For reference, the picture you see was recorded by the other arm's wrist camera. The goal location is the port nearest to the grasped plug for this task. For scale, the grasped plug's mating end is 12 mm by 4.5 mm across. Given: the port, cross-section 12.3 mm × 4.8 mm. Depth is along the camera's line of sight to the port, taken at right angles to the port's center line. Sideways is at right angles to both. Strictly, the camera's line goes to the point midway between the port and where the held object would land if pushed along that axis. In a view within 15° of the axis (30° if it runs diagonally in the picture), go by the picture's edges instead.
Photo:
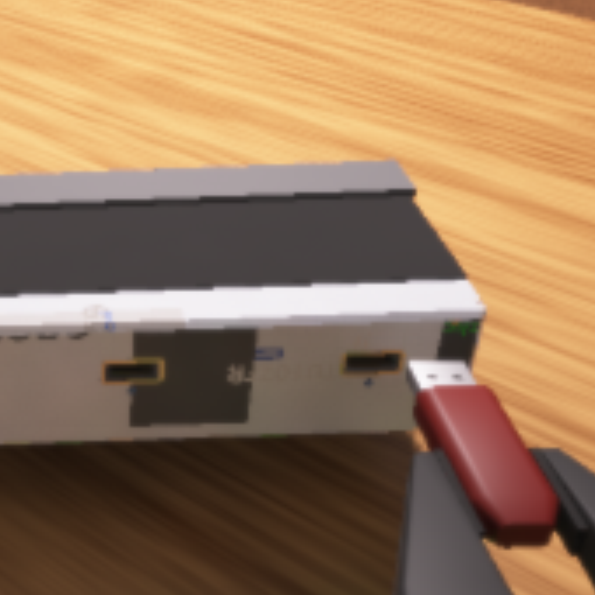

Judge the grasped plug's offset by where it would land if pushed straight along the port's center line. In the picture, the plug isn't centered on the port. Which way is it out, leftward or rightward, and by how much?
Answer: Rightward, 11 mm
